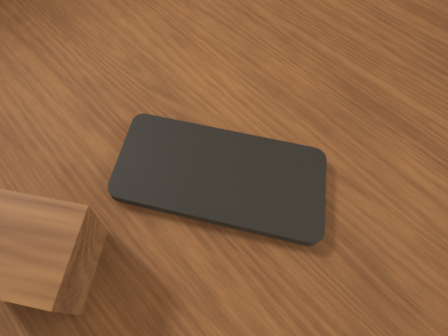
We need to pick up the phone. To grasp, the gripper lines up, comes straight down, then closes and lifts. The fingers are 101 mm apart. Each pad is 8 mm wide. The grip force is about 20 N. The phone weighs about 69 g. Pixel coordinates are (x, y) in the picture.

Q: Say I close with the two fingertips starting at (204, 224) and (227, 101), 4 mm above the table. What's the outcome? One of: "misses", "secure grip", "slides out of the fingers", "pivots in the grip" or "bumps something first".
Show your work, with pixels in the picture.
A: Way in: clear.
The fingers overlap it by 4 mm from their tips.
Width at the pads: 68 mm
Once gripped, the pads press on it head-on.
Weight: about 69 g
Center of mass: (218, 173), 3 mm horizontally from the middle of where it's gripped
The pads can hold that.
Answer: secure grip
